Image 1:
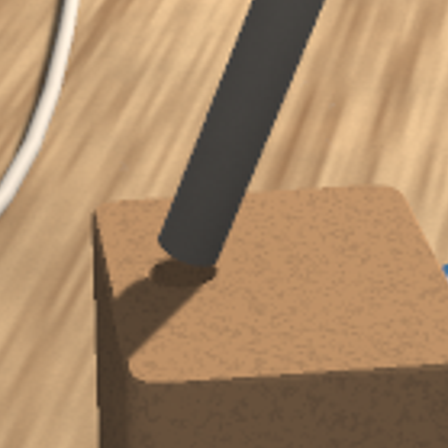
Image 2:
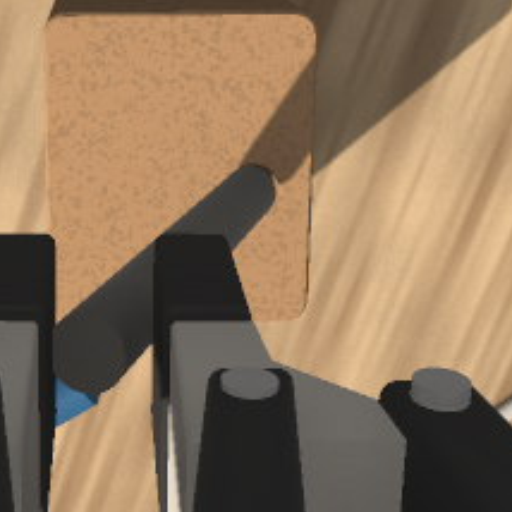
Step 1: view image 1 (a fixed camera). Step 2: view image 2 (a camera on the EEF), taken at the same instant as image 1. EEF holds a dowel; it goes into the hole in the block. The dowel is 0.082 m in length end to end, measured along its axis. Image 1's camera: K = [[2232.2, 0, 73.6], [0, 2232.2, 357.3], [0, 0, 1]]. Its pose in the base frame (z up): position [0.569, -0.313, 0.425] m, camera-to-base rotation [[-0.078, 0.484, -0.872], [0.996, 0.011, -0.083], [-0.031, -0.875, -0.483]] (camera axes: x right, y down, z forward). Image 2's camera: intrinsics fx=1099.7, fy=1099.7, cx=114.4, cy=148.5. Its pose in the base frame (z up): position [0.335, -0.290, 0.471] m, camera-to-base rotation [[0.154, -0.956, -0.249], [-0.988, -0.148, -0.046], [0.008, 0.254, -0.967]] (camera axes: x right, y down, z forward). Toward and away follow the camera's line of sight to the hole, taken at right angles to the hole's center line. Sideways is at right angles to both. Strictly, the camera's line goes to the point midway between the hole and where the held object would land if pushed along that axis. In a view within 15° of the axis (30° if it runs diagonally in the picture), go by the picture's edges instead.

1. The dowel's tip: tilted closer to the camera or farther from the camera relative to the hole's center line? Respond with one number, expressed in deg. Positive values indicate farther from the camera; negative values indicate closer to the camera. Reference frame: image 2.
12

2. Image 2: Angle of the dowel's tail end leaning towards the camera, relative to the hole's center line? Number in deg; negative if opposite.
12

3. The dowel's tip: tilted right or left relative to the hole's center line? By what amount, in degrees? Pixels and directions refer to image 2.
Right, 16 degrees

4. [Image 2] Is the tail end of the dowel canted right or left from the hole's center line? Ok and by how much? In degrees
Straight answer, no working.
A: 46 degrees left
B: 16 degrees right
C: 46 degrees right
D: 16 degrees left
D

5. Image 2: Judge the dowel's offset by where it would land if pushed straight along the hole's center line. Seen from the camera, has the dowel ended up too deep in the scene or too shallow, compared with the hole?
Too shallow

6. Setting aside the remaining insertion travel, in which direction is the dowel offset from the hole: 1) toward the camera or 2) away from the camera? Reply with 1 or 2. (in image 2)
1
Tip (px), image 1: (188, 248)
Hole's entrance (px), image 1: (181, 271)
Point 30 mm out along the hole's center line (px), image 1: (179, 75)
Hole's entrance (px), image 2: (252, 190)
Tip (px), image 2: (250, 191)
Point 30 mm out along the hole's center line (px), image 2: (277, 247)
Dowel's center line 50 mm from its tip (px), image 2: (169, 271)
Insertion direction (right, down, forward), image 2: [-0.01, -0.25, 0.97]
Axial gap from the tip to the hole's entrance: 4.0 mm
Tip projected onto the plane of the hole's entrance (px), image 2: (247, 185)
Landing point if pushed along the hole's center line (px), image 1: (188, 274)

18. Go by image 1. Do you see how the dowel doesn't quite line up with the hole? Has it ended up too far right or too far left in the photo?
It's ended up too far right.

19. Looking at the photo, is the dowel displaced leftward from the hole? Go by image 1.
No

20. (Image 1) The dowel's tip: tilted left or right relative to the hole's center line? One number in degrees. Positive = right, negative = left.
-20

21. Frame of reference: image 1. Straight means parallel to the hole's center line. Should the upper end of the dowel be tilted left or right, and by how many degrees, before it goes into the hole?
Left, 20 degrees
